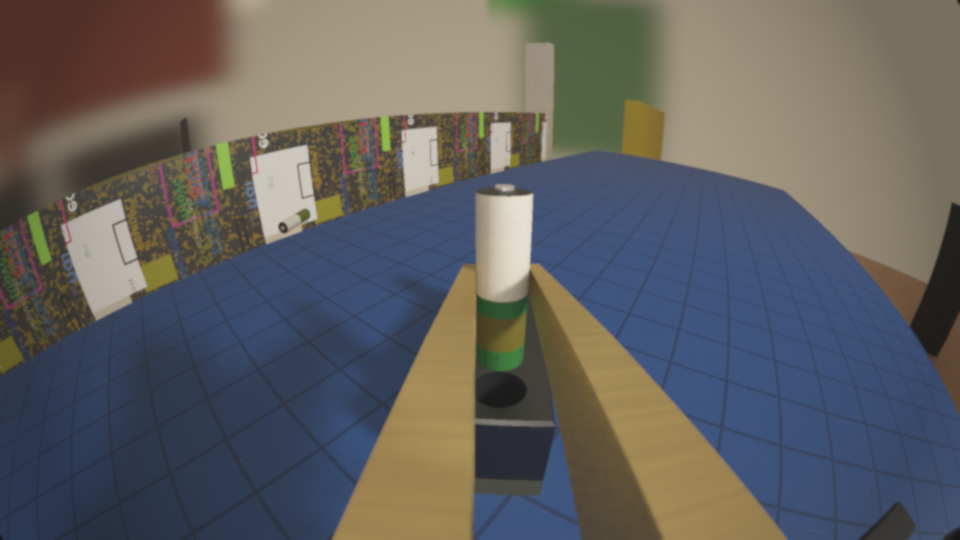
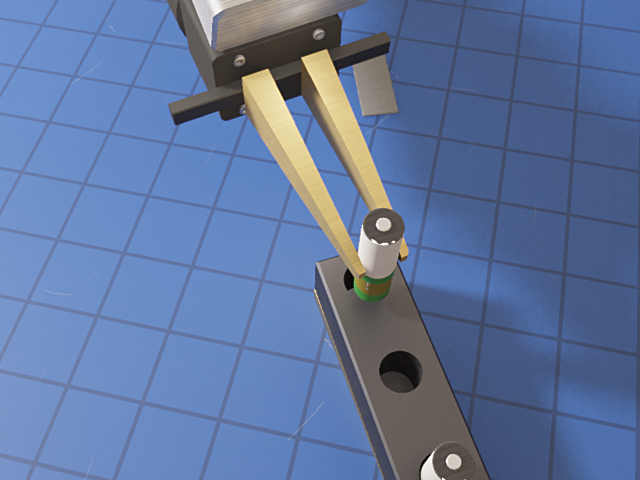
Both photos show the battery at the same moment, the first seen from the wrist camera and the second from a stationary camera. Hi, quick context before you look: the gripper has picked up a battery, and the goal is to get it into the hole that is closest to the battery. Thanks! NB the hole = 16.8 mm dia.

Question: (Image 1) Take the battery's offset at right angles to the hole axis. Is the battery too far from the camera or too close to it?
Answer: Too far from the camera, by 6.3 mm.
